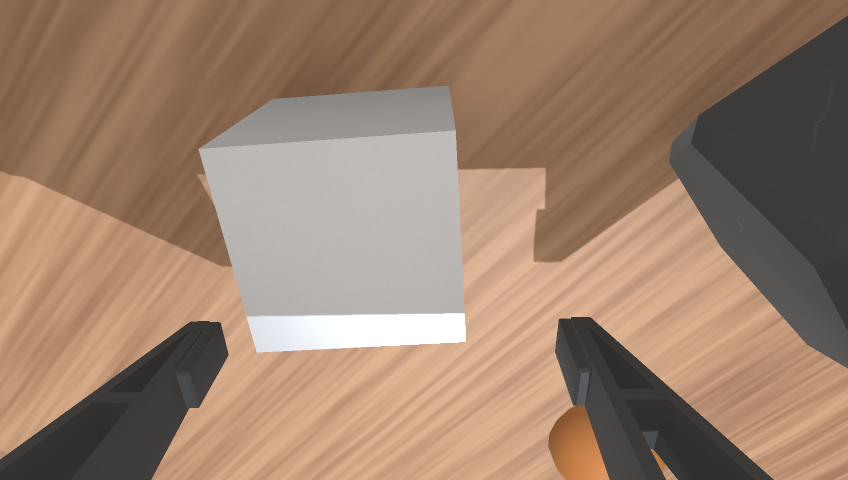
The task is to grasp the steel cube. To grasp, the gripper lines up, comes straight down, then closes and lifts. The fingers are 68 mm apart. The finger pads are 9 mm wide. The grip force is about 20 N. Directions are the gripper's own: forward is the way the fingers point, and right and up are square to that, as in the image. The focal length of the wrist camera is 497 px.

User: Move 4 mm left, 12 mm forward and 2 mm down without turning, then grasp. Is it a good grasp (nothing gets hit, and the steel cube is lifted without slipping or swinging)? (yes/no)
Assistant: no

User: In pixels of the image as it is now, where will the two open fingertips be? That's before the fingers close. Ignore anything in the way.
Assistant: (230, 312) and (527, 308)

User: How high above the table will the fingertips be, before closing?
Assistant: 12 mm
